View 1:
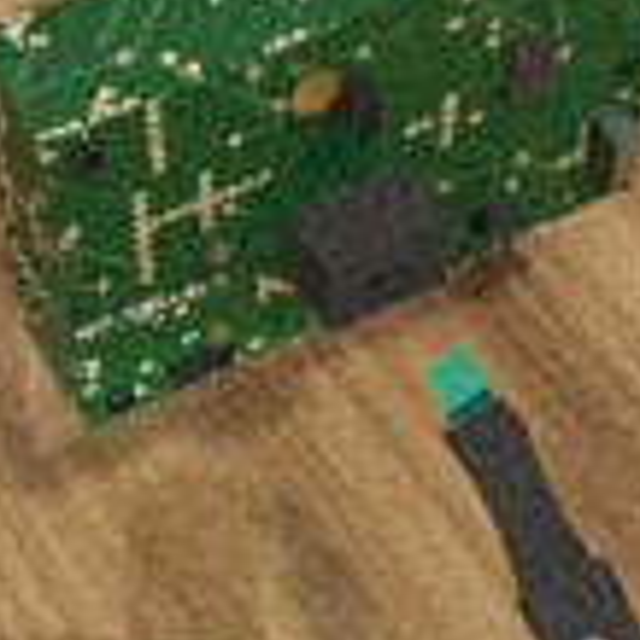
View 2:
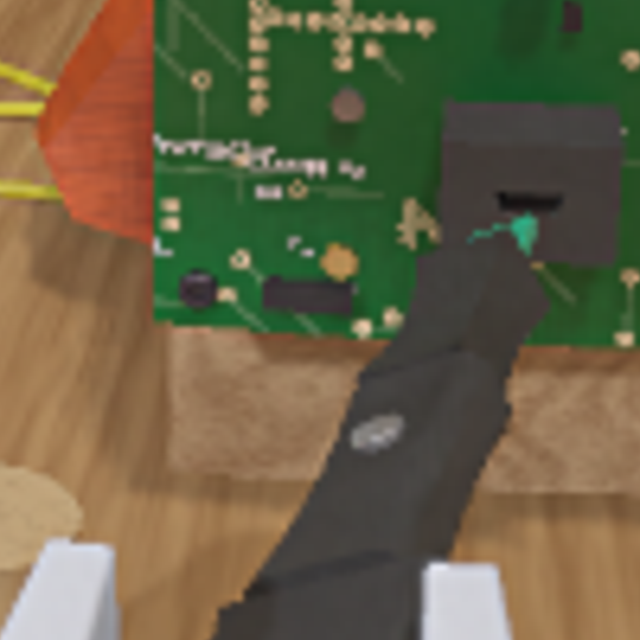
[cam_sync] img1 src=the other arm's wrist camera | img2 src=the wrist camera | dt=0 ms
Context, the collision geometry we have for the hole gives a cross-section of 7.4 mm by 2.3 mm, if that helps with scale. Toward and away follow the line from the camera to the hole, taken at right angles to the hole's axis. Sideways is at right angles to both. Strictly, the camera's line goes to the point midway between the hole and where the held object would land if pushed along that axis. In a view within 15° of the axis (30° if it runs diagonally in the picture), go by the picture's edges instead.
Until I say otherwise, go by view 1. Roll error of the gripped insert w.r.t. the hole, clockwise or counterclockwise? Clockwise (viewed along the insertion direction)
counterclockwise
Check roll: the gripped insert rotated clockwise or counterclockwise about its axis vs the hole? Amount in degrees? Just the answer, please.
27° counterclockwise
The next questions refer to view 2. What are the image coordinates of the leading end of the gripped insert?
(505, 233)
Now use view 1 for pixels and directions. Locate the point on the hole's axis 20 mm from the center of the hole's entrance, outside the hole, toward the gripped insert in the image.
(464, 376)
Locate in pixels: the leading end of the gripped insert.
(445, 358)
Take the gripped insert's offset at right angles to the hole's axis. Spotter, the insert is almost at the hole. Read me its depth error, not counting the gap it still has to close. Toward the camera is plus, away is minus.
+6 mm
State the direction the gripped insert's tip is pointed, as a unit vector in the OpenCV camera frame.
[-0.35, -0.72, 0.59]
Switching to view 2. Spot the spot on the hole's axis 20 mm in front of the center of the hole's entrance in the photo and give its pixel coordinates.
(530, 280)
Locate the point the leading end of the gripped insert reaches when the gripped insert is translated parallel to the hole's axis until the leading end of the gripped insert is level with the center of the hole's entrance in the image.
(507, 163)
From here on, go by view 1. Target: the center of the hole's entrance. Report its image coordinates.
(388, 278)
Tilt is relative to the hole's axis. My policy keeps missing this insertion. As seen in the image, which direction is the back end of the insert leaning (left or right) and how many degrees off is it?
Left, 8 degrees
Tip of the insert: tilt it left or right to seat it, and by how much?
Left by 8°
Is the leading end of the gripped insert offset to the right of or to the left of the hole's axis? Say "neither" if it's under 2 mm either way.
neither
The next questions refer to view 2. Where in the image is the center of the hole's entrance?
(529, 204)
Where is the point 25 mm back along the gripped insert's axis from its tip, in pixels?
(458, 342)
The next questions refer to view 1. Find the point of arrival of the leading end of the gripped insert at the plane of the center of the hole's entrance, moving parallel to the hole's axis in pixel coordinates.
(373, 264)
